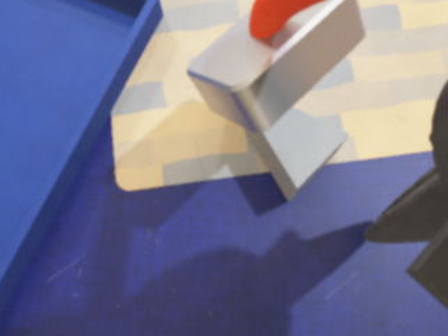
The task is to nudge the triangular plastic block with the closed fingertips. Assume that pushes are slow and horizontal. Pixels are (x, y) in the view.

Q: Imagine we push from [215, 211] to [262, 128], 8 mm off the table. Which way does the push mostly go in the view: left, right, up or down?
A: up

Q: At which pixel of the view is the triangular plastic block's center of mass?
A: [287, 142]

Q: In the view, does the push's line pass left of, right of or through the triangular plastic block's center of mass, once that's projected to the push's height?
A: Left of it

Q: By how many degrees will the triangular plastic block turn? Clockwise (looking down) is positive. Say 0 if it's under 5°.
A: 36
